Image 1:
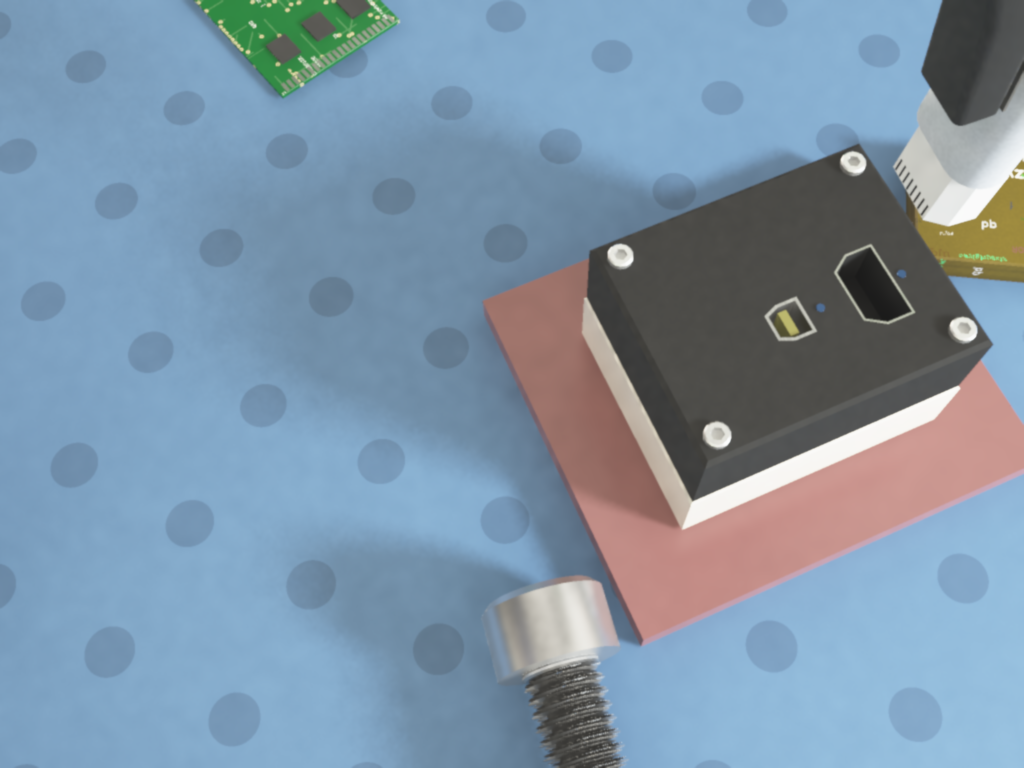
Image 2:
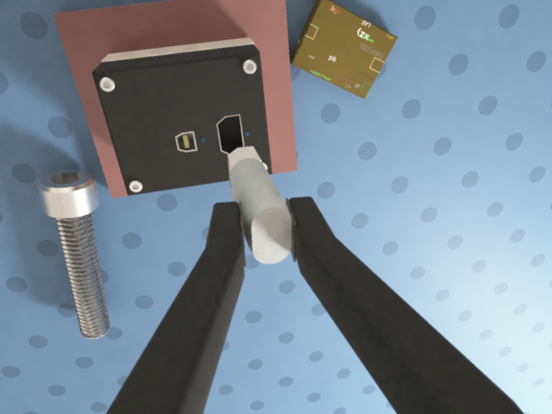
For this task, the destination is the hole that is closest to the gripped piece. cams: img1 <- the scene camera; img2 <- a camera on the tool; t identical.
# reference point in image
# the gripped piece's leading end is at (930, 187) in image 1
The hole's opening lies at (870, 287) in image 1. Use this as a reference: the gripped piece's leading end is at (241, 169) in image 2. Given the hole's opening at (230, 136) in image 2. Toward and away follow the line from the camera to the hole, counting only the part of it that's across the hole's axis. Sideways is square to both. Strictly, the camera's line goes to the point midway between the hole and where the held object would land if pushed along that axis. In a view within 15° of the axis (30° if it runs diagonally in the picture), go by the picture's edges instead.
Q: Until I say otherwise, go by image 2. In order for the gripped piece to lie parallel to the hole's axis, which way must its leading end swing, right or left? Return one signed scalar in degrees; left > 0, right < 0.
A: -4.9
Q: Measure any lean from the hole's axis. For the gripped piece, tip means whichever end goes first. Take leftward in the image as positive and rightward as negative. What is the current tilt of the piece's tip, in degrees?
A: 4.9°
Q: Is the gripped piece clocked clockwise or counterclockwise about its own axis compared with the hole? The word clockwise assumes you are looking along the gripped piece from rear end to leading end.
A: Clockwise
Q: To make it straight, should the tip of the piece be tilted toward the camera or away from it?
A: The tip should be tilted 1.8° away from the camera.
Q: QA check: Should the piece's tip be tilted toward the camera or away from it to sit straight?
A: The tip should be tilted 1.8° away from the camera.
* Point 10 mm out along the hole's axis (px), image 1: (882, 266)
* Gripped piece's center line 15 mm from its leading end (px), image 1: (961, 142)
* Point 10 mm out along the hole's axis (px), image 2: (232, 142)
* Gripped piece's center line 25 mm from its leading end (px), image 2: (254, 196)
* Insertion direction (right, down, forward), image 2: [-0.16, -0.49, 0.86]
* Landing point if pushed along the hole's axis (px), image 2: (233, 135)
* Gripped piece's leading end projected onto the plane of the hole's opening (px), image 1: (875, 284)
